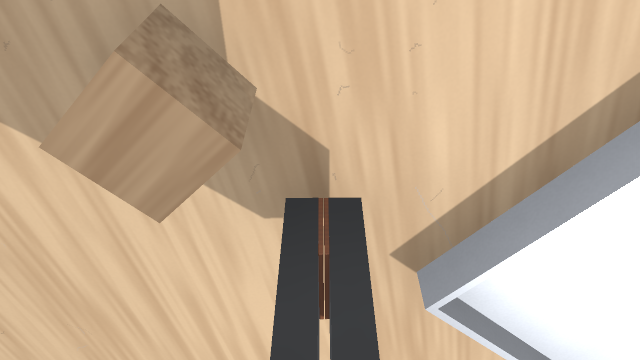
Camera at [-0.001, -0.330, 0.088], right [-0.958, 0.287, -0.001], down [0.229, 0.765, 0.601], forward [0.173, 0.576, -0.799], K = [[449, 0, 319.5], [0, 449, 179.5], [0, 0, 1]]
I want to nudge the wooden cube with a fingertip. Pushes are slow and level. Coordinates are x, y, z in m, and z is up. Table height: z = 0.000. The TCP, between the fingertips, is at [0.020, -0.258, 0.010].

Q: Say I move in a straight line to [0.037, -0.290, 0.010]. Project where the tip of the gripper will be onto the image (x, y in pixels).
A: [197, 139]

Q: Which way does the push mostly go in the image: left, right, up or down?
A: left

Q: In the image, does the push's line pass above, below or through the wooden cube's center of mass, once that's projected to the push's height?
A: Through it

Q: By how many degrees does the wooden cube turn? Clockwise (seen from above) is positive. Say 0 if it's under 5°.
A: 0

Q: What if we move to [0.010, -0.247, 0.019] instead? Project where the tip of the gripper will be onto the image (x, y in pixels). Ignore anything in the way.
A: [379, 285]
